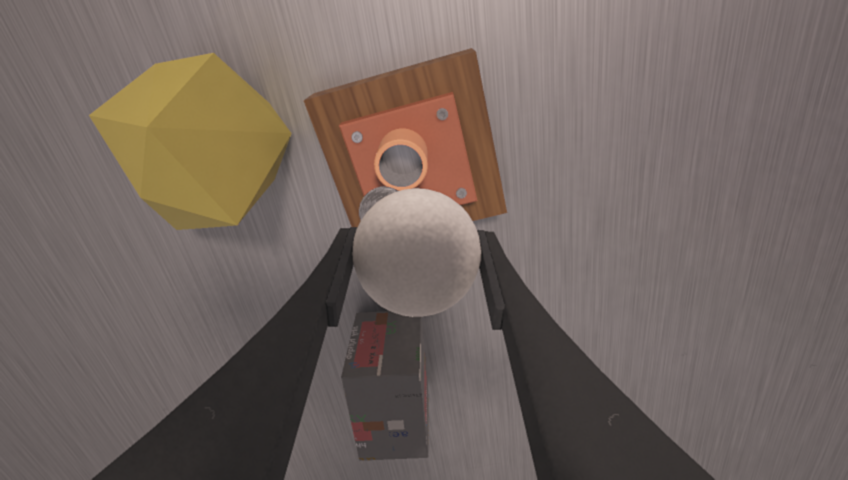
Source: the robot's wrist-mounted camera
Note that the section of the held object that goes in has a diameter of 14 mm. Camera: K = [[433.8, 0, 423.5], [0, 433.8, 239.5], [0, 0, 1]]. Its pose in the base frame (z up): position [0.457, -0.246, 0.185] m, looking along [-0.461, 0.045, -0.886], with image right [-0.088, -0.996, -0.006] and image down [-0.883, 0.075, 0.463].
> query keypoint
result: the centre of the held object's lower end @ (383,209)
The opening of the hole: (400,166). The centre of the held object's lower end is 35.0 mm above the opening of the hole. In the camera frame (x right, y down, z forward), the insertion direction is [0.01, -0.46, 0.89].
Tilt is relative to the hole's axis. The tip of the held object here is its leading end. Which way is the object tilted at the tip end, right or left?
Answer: Left
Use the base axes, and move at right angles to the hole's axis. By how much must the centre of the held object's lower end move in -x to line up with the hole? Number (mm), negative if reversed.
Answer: -0.8
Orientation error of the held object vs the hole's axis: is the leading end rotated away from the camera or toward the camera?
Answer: Away
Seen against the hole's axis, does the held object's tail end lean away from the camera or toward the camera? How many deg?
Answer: Toward, 9°
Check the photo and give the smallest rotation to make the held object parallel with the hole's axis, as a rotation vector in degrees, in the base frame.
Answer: [-19, -3, 0]
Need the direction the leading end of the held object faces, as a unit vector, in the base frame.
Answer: [-0.06, 0.33, -0.94]
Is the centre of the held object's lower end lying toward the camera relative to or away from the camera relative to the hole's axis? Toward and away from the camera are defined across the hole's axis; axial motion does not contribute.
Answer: Away
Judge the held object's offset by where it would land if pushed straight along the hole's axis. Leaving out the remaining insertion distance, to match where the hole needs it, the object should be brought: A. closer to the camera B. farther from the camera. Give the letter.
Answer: A
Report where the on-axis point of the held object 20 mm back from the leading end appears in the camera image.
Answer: (403,235)
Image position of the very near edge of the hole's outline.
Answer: (405,145)
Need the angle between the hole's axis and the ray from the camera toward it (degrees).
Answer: 18°
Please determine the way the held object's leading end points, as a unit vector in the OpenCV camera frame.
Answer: [-0.32, -0.36, 0.88]
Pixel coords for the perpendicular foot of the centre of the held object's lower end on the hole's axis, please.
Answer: (394,206)
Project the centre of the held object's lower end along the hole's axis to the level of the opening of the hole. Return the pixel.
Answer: (392,169)
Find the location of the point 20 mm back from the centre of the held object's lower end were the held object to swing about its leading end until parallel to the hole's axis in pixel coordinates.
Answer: (375,243)
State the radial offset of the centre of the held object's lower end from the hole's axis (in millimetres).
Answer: 3.3 mm
